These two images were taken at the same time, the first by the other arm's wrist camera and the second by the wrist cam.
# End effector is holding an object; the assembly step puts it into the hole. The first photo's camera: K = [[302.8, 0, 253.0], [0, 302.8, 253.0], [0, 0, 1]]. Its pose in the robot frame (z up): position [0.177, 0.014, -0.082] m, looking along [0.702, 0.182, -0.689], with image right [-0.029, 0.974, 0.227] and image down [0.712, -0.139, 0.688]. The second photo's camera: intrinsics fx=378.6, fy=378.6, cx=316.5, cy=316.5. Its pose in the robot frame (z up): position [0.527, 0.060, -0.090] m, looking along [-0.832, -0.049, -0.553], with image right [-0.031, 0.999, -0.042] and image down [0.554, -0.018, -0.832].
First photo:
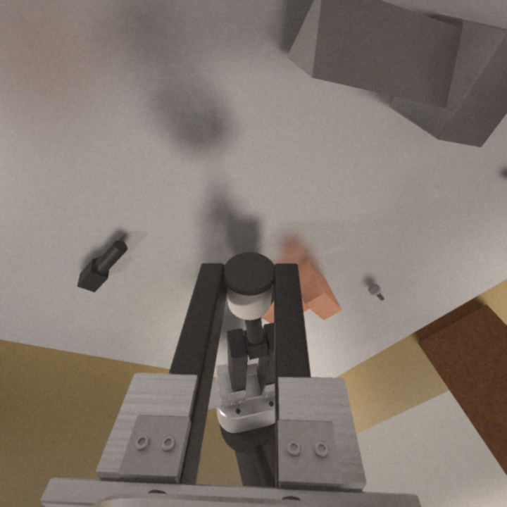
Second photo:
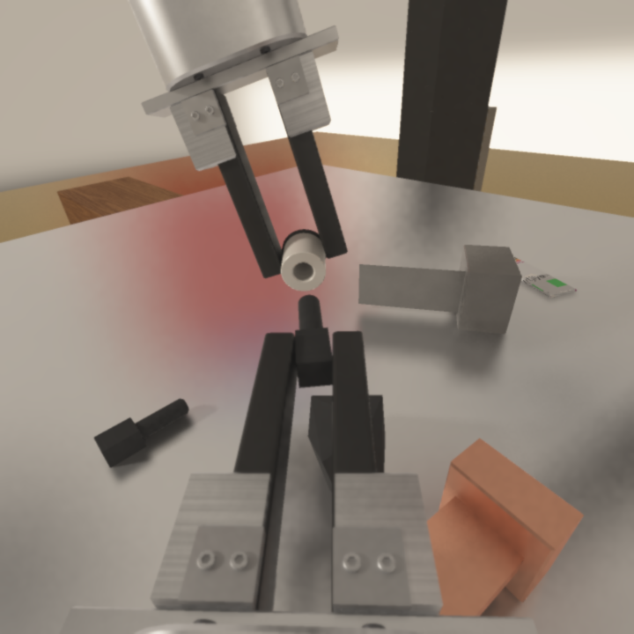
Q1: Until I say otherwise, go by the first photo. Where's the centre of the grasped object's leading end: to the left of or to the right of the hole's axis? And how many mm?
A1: 2.1 mm right

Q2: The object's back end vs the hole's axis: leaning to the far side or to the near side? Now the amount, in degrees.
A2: 1° to the far side

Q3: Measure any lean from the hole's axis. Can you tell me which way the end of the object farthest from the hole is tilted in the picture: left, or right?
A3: Right

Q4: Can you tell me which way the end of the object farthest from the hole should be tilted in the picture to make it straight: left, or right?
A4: Left

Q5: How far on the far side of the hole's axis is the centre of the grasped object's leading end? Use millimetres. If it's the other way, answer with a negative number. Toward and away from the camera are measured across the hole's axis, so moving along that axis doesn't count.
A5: 5.3

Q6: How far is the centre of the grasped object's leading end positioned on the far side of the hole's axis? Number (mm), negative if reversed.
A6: 5.3

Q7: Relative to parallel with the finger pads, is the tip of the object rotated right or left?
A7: left
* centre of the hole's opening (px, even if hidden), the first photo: (249, 301)
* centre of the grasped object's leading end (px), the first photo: (252, 314)
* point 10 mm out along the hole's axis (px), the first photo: (249, 310)
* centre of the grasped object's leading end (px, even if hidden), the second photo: (308, 302)
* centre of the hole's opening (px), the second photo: (303, 272)
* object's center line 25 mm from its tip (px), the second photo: (311, 330)
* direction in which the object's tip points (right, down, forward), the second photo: [-0.07, -0.59, 0.81]
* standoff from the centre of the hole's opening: 24.5 mm
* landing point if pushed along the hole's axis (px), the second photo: (309, 279)
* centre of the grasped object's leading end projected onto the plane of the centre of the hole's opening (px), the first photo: (253, 294)

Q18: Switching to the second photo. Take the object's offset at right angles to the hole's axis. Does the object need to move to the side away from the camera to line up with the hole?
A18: No

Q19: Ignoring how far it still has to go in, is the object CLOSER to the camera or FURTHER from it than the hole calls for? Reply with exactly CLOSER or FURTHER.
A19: FURTHER

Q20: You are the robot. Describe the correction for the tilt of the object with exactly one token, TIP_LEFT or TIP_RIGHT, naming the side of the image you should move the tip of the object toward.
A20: TIP_RIGHT

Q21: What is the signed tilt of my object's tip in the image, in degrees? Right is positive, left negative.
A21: -4°
